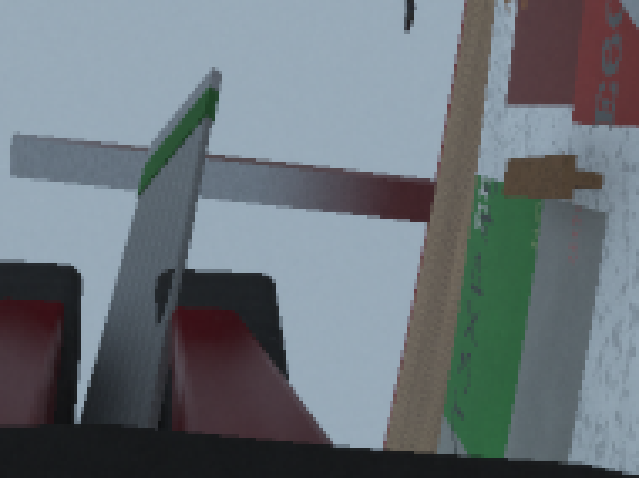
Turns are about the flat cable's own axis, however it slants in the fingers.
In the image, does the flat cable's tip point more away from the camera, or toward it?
Away
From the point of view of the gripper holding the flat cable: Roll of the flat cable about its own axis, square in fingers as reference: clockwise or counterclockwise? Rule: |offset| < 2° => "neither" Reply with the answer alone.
Clockwise
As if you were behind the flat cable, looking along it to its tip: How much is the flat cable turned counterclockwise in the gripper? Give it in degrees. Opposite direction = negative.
-31
